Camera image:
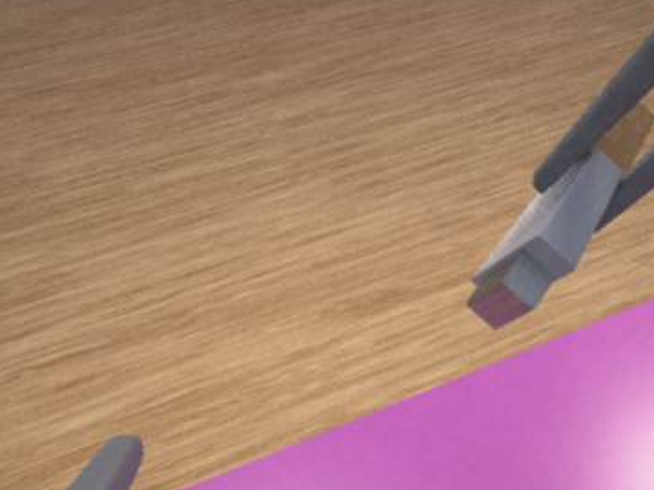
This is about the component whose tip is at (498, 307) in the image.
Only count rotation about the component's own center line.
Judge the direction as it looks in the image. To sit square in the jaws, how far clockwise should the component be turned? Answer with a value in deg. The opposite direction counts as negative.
2.8
